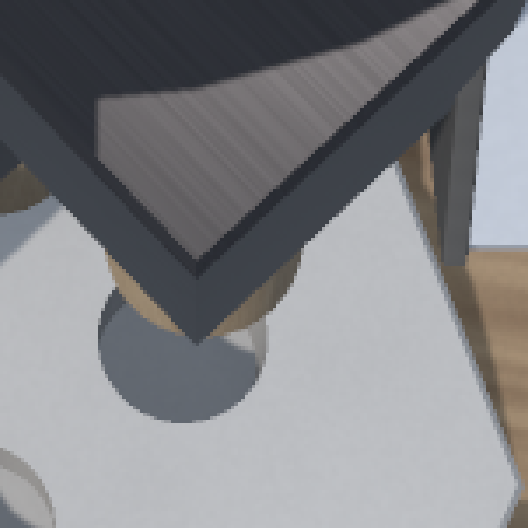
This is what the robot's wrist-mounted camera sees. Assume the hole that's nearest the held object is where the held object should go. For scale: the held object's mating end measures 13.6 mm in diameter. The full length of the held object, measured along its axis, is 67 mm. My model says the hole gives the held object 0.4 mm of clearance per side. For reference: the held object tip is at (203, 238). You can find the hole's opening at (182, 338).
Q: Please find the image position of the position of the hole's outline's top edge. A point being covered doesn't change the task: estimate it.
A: (183, 255)
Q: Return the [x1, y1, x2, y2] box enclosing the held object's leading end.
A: [105, 142, 302, 336]
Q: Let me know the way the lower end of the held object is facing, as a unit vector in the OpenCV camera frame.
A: [0.00, 0.23, 0.97]
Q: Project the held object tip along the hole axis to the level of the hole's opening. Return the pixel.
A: (177, 345)
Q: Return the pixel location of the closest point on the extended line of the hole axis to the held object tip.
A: (210, 230)
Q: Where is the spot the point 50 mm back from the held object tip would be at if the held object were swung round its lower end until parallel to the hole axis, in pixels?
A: (257, 17)
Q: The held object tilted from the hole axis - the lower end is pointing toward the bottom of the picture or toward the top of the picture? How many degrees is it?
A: Up, 2°
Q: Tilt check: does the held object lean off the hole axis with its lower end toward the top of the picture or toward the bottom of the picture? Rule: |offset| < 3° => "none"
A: none
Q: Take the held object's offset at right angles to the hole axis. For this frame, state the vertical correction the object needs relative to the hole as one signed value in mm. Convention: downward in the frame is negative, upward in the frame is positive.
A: +0.6 mm
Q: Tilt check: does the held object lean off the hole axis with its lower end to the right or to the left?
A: Right
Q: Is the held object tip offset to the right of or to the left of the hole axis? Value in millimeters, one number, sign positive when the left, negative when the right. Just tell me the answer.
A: 0.4
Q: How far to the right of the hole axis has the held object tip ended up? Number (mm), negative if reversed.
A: -0.4
